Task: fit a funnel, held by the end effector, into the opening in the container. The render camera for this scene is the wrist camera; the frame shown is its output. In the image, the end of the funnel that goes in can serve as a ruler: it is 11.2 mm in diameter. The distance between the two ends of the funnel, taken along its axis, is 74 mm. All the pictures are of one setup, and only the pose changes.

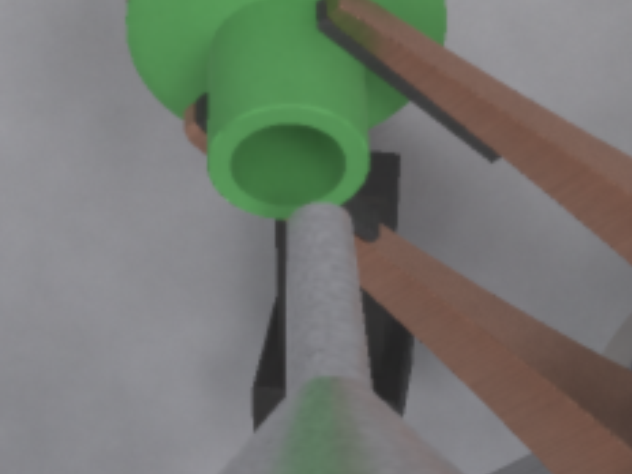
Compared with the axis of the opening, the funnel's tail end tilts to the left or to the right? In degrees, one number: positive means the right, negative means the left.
1
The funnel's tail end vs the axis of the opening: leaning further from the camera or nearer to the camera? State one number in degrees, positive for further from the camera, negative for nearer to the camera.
-1
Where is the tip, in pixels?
(319, 224)
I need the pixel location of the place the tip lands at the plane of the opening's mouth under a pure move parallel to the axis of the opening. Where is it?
(317, 168)

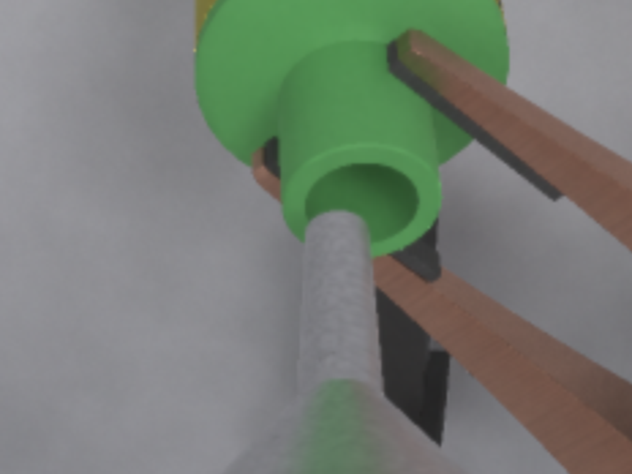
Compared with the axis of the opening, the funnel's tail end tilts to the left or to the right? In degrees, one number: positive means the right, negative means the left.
-2
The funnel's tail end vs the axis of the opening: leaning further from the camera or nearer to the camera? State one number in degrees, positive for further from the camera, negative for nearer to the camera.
0
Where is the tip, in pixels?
(337, 233)
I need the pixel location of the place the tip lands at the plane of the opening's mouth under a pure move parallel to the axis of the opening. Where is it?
(334, 189)

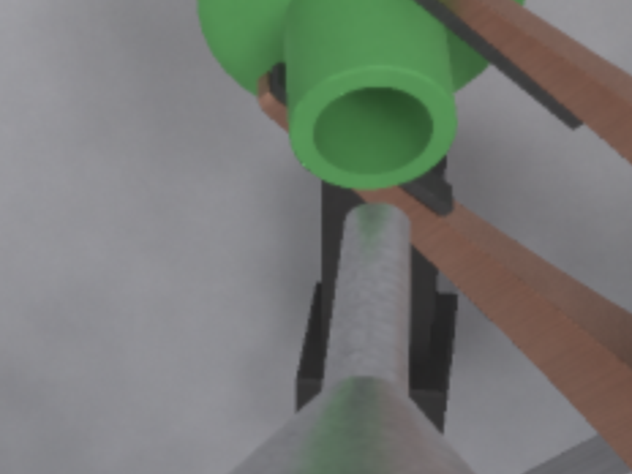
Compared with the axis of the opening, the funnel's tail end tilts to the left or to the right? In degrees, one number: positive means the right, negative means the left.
-7
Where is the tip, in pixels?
(377, 225)
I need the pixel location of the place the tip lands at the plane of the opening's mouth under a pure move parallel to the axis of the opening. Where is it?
(372, 173)

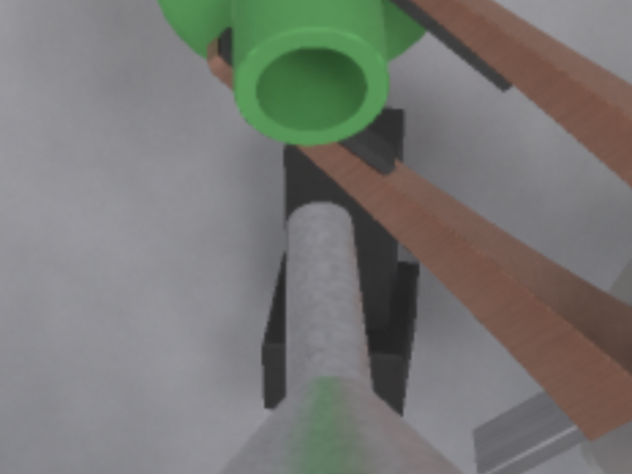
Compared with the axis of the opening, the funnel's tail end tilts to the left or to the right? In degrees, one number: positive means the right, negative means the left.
0
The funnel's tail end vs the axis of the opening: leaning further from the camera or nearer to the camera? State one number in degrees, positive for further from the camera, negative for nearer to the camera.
0
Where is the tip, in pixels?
(319, 224)
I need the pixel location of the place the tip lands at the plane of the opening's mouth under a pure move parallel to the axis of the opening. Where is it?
(311, 90)

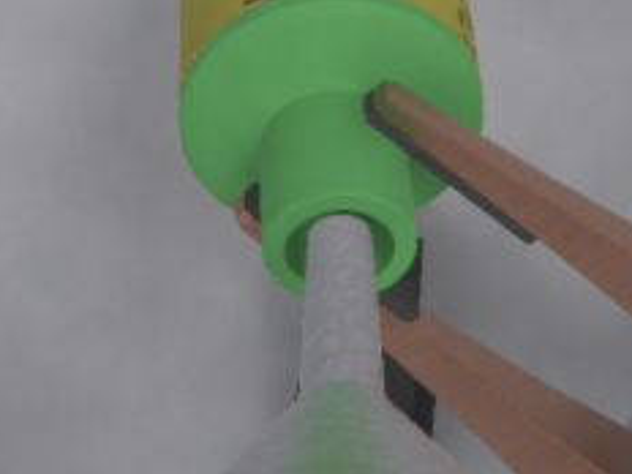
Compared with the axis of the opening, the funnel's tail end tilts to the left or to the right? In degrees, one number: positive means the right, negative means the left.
-2
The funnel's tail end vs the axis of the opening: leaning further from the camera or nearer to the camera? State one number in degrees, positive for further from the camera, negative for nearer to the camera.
-1
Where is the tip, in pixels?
(339, 238)
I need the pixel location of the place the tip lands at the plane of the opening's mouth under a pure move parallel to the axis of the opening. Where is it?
(336, 194)

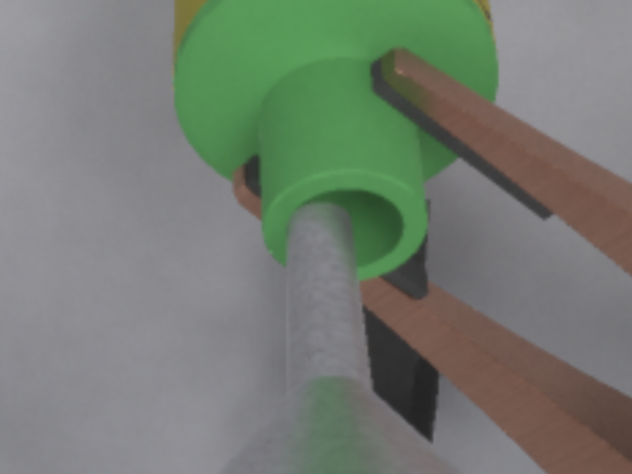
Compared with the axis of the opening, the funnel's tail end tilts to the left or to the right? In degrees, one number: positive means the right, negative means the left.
0
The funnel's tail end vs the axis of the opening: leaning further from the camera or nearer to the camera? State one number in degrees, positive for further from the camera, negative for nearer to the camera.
0
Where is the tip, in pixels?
(319, 224)
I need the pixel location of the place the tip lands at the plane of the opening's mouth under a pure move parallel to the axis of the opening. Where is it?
(319, 219)

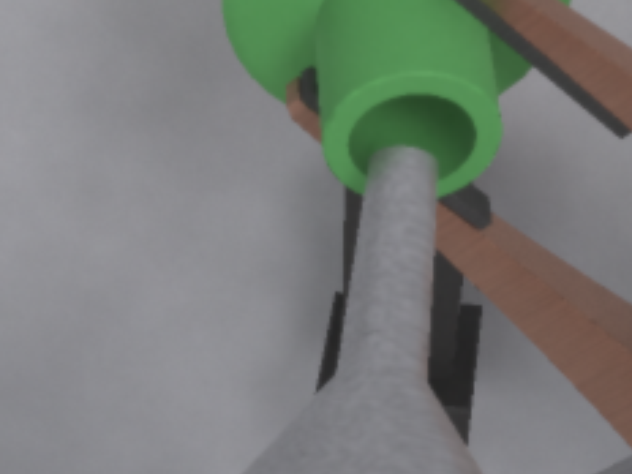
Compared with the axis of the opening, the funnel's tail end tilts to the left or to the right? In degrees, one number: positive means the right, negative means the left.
-10
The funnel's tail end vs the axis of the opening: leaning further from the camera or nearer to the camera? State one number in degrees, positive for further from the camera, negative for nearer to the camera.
14
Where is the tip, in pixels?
(403, 164)
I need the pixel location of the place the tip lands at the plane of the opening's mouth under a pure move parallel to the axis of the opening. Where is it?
(403, 155)

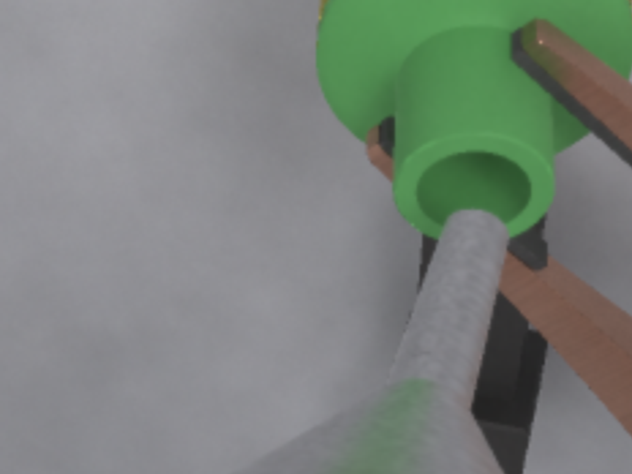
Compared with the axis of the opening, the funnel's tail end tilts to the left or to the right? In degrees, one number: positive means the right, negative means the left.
-12
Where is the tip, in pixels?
(476, 232)
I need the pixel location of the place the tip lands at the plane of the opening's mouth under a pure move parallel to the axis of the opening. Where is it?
(476, 166)
